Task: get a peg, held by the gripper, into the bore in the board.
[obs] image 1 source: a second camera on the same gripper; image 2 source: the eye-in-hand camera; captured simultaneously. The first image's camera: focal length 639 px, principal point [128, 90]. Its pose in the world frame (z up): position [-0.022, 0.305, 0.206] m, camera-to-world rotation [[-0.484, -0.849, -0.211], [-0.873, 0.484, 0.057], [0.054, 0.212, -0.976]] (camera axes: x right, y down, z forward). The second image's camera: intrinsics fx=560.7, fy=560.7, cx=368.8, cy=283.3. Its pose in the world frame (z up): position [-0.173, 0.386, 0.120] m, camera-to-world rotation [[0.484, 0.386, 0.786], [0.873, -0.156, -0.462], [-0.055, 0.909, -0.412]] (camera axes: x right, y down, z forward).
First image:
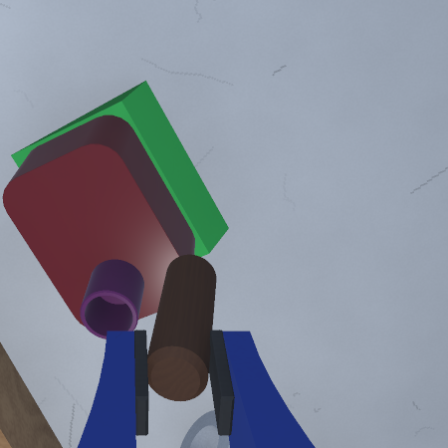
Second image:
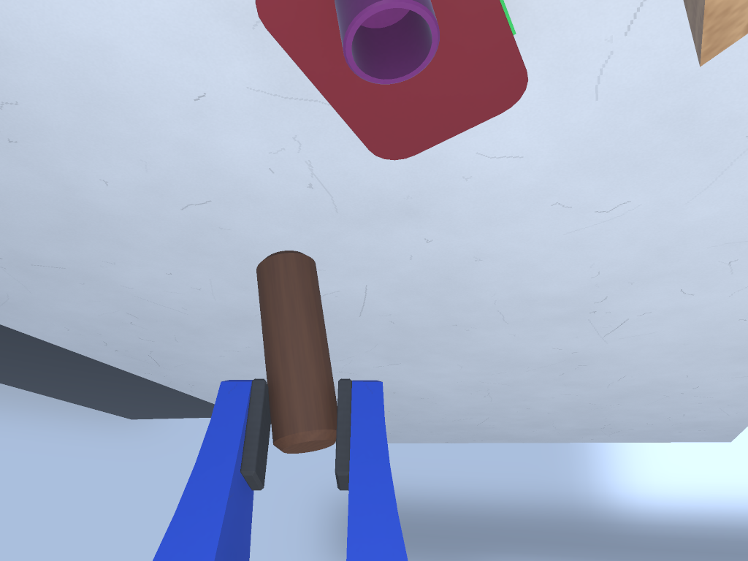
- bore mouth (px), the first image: [108, 316]
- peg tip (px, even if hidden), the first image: [191, 274]
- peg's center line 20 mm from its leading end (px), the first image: [183, 325]
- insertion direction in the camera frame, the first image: [0.14, -0.31, 0.94]
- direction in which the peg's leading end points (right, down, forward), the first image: [0.18, -0.25, 0.95]
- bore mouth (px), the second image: [391, 45]
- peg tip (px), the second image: [285, 262]
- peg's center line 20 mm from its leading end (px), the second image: [297, 358]
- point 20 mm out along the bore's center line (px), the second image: [412, 129]
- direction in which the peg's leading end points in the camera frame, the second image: [-0.17, -0.88, 0.44]
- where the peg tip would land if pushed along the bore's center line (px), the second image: [279, 179]
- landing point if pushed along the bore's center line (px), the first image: [195, 227]
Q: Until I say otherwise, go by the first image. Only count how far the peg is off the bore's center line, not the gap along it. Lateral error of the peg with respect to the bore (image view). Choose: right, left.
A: Right
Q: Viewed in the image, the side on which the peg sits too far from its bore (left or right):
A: Right
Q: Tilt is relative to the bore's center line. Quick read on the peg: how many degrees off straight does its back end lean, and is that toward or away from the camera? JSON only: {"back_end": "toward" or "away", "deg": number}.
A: {"back_end": "toward", "deg": 3}
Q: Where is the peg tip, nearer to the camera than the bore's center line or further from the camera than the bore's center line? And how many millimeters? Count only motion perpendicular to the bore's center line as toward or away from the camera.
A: 33 mm nearer
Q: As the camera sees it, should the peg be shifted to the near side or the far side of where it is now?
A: the far side
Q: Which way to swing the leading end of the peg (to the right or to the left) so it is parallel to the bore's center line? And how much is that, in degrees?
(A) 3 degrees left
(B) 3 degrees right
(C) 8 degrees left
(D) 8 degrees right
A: A
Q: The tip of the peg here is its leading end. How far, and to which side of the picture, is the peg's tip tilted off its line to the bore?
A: 3° to the right
